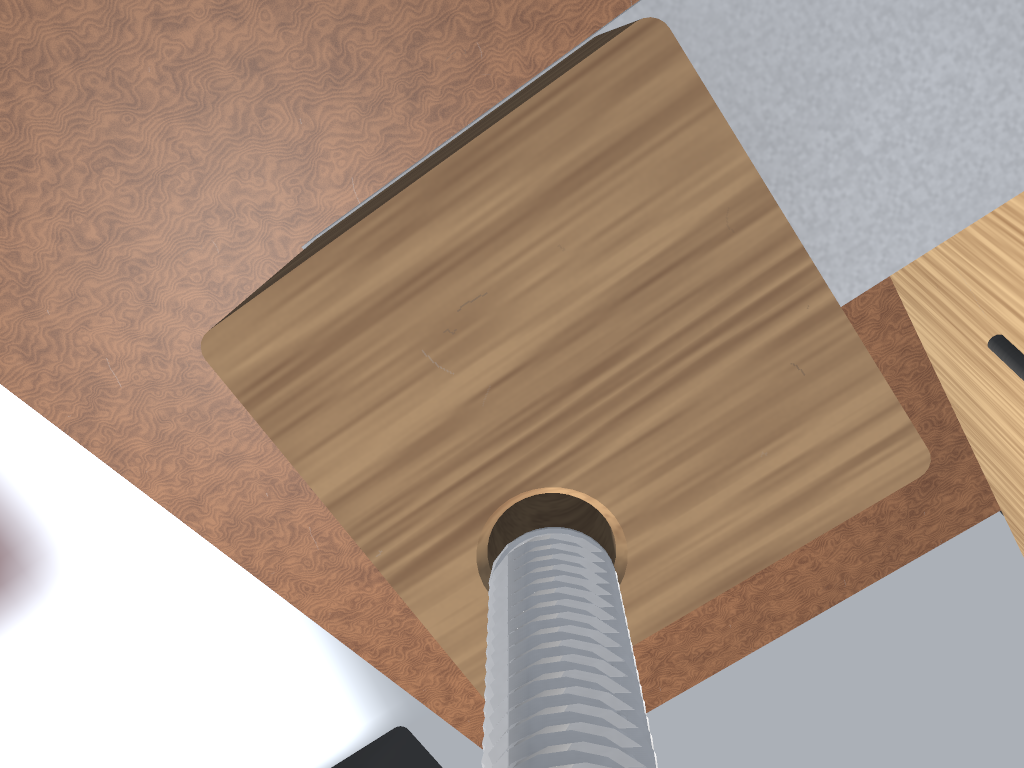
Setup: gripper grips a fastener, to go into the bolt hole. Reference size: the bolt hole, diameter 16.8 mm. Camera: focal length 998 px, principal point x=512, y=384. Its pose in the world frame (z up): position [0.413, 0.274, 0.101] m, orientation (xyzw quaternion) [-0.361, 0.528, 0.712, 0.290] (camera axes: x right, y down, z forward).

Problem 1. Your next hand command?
It's lined up and straight, so push it straight in.
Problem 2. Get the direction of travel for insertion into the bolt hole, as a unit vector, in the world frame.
[0.04, 1.00, 0.00]
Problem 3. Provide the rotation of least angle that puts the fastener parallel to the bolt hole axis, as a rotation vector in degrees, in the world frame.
[-1, 0, 0]
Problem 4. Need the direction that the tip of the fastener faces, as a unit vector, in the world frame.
[0.04, 1.00, 0.02]
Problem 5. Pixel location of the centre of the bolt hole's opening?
x=552, y=556
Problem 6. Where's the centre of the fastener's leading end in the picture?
x=553, y=582
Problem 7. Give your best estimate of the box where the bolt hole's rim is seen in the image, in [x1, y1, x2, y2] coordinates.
[487, 497, 616, 614]
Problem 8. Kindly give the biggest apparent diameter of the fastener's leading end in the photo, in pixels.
118 px
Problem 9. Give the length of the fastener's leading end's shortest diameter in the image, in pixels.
105 px
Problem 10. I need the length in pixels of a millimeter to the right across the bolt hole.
7.8
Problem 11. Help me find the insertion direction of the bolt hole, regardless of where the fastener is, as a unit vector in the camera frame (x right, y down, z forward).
[0.01, -0.31, 0.95]
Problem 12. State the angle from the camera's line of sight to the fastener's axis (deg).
28°
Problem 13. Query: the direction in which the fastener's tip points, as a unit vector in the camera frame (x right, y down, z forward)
[0.00, -0.29, 0.96]
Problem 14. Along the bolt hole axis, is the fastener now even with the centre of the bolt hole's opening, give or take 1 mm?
No
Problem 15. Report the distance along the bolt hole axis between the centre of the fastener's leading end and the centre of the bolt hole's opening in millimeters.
6.7 mm
